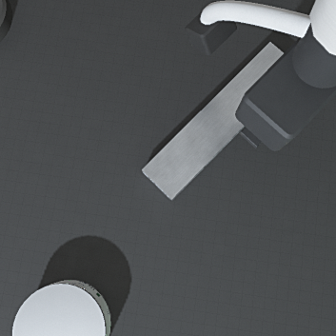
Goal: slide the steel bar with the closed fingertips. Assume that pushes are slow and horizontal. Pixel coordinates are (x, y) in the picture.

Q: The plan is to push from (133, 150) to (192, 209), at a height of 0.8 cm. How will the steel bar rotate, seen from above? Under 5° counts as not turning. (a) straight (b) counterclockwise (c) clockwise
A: b
